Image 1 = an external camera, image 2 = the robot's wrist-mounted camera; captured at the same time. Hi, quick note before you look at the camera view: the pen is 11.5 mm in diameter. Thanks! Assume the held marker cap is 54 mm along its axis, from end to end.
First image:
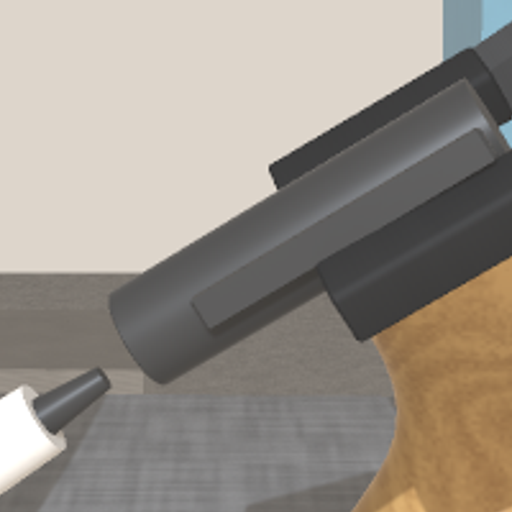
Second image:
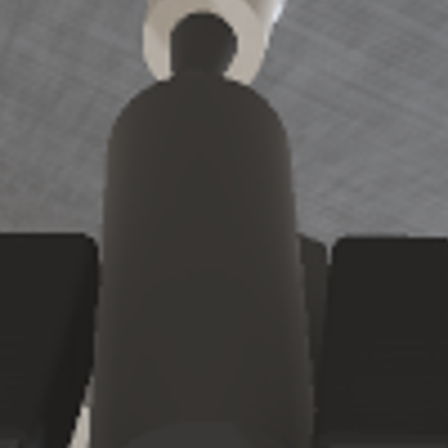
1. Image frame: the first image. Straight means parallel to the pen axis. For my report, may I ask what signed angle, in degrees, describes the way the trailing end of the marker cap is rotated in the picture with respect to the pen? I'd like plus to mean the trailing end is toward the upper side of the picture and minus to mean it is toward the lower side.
-2°

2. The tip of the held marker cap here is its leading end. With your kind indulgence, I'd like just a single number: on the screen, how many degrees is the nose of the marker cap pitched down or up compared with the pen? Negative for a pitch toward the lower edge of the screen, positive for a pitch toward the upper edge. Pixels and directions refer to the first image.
+2°

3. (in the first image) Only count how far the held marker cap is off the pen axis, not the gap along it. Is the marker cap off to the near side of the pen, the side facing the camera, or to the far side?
near

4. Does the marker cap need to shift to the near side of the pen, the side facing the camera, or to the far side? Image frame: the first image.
far

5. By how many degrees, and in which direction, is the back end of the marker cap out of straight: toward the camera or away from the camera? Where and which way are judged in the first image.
4°, toward the camera

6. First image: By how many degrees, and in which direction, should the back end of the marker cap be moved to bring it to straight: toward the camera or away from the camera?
4°, away from the camera
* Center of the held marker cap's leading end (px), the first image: [137, 339]
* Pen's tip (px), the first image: [104, 377]
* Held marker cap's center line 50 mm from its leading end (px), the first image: [463, 145]
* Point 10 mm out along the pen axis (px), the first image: [165, 337]
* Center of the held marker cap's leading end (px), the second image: [198, 157]
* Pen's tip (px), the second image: [193, 88]
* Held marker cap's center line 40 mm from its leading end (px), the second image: [202, 406]
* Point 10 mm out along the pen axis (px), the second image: [182, 136]
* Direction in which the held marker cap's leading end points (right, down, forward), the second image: [-0.06, -0.48, 0.88]
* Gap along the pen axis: 7.2 mm
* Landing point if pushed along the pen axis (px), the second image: [205, 121]
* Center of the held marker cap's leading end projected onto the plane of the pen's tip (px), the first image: [93, 368]
